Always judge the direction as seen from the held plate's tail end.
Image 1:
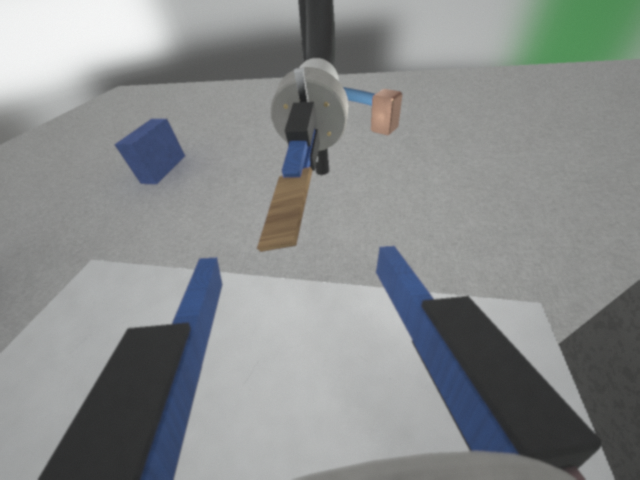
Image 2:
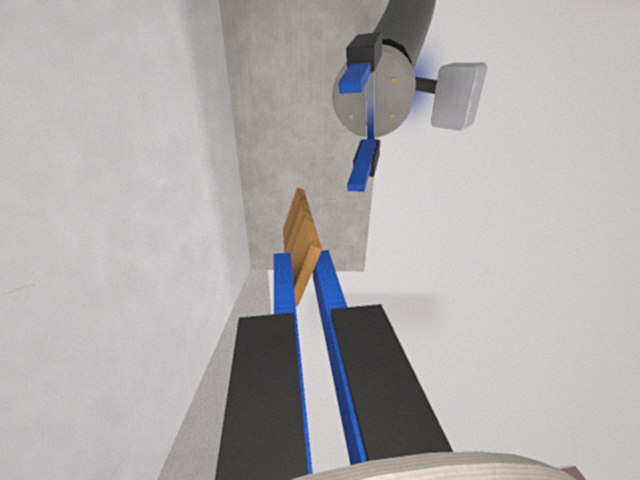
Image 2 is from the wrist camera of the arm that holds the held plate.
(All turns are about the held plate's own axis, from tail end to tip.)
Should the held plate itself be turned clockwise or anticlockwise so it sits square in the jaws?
anticlockwise

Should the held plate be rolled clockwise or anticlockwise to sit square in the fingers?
anticlockwise
